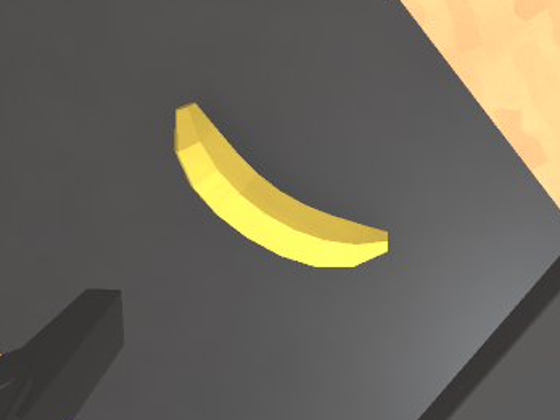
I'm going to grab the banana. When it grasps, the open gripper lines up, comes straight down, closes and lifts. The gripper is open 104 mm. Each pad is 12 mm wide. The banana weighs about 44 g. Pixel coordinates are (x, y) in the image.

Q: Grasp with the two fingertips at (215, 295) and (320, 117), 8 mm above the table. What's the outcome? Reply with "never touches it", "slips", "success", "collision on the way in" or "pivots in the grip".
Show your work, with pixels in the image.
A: Way in: clear.
The fingers overlap it by 17 mm from their tips.
Width at the pads: 28 mm
Once gripped, the pads press on it about 5° from head-on.
Weight: about 44 g
Center of mass: (268, 206), 4 mm horizontally from the middle of where it's gripped
The pads can hold that.
Answer: success
